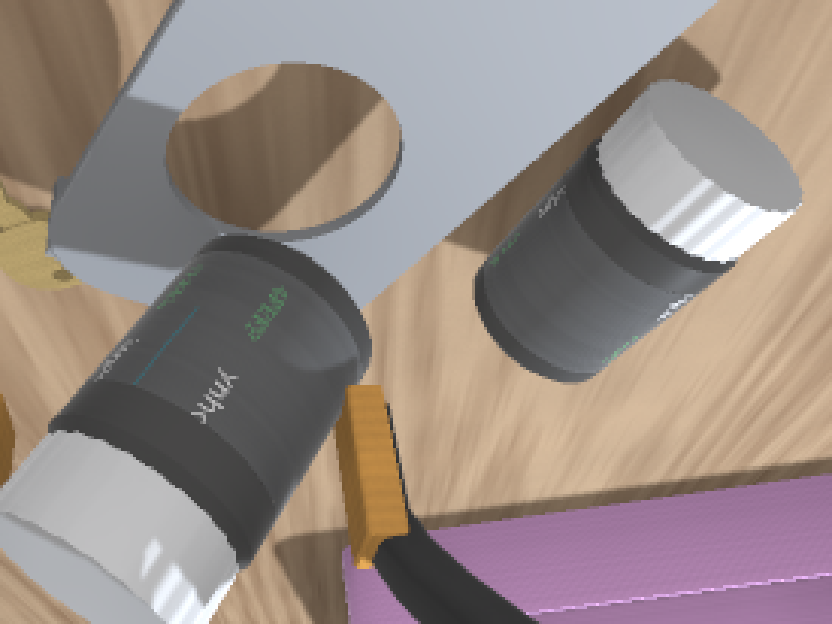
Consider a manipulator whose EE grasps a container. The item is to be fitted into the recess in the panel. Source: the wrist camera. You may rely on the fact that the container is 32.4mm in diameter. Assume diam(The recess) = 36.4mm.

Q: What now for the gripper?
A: Swing the container's rear end 33° right and 7° away from the camera, pivoting on its leading end. Move the container 2.6 mm right and 16.4 mm towards the camera. Then slide it straight in.
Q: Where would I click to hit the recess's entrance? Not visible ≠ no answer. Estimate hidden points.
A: x=285, y=163
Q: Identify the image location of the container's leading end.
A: x=284, y=308
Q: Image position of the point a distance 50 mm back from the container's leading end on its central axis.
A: x=90, y=576
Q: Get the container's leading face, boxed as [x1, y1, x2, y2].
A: [209, 237, 365, 371]
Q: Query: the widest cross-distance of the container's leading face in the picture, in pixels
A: 179 px
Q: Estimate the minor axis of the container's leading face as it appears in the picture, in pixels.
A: 102 px
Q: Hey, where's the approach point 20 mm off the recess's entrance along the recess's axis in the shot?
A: x=297, y=263
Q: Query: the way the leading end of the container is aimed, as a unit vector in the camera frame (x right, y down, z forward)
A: [0.49, -0.67, 0.56]
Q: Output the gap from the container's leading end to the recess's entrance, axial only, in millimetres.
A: 15.2 mm
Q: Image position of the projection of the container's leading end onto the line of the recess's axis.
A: x=294, y=237
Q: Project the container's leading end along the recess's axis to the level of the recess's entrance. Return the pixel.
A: x=277, y=236
